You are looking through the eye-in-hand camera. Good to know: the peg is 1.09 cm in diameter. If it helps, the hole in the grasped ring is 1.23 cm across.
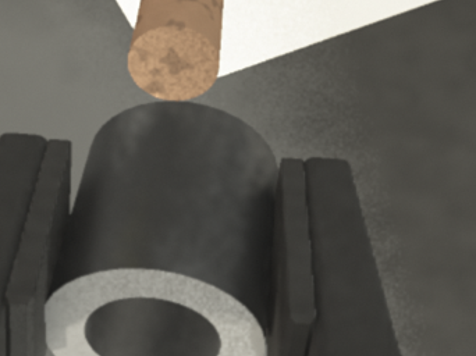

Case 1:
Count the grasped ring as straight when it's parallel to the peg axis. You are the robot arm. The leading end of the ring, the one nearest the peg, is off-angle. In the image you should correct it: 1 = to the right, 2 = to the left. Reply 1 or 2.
2
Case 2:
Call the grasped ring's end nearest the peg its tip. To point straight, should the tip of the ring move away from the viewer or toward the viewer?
away
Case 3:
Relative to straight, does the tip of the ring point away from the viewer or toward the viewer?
toward
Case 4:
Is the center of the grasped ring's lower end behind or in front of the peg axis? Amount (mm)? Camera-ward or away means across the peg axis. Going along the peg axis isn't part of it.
behind, 2 mm
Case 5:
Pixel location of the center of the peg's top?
(173, 64)
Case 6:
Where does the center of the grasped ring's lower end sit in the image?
(183, 167)
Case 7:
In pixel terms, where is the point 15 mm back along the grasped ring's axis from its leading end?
(161, 288)
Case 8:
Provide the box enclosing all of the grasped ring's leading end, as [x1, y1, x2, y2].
[90, 98, 278, 228]
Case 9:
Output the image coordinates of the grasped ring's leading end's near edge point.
(192, 100)
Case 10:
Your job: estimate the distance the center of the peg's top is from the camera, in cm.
11.5 cm
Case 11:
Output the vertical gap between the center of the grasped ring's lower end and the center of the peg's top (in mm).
15 mm
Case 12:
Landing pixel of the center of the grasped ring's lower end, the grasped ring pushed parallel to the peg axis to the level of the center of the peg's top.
(193, 80)
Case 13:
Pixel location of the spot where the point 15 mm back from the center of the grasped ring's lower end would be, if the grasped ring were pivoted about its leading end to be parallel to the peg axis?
(172, 277)
